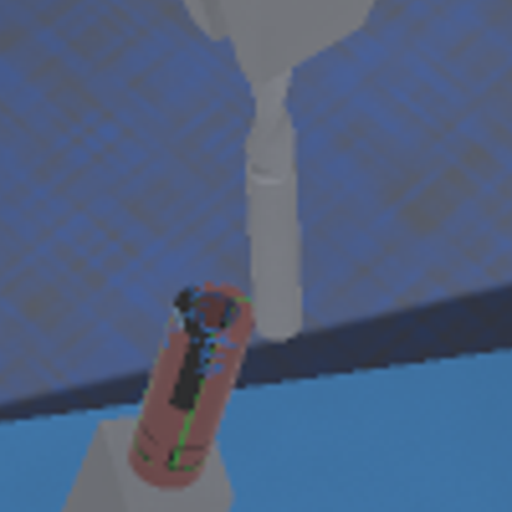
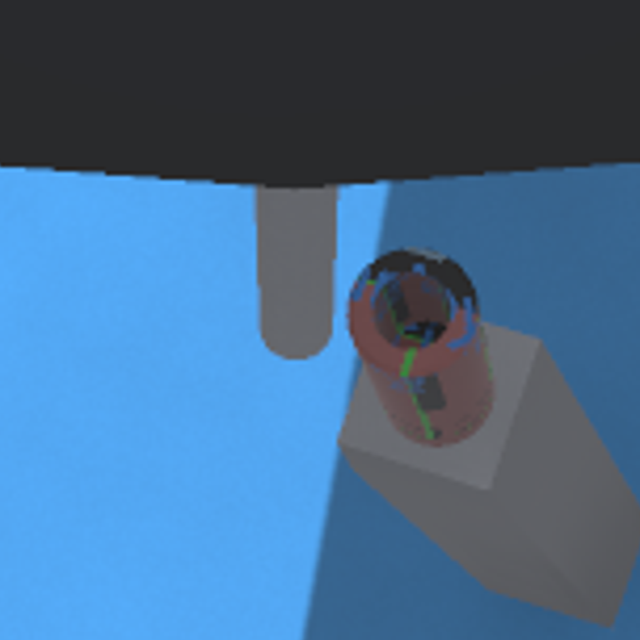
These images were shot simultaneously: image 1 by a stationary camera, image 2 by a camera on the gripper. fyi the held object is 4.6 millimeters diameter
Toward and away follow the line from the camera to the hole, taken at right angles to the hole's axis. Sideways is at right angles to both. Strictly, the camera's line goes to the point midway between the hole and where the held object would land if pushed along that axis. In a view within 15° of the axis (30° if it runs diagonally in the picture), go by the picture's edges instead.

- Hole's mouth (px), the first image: (215, 310)
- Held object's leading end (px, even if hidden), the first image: (278, 325)
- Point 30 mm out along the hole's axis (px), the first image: (278, 115)
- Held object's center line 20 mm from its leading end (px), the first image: (272, 199)
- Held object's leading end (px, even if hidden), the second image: (296, 329)
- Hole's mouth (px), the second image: (411, 311)
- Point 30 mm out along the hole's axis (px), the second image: (369, 180)
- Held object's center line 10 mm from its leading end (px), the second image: (296, 258)
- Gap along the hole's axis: 4.3 mm
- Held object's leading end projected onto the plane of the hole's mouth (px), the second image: (304, 344)
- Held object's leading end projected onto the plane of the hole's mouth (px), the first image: (269, 350)
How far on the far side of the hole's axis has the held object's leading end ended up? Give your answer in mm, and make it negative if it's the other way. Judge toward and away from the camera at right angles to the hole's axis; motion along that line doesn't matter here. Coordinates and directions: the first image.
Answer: -3.1
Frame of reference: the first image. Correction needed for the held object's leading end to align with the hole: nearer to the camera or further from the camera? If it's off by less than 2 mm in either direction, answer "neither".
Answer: Further
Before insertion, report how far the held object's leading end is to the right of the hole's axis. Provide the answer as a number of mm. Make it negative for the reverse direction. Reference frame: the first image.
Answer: 6.5
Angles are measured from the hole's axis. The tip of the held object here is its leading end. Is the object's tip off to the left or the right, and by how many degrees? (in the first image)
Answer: The right, 13°
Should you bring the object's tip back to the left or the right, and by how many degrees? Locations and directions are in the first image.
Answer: The left, 13°
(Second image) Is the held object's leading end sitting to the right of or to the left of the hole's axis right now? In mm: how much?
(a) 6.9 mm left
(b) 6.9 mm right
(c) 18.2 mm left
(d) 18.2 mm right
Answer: a
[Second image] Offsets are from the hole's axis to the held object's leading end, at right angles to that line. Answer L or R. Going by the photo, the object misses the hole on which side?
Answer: L
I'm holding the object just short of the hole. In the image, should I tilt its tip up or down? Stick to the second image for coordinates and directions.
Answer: Up
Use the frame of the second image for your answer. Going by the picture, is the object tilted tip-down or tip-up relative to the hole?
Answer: tip-down
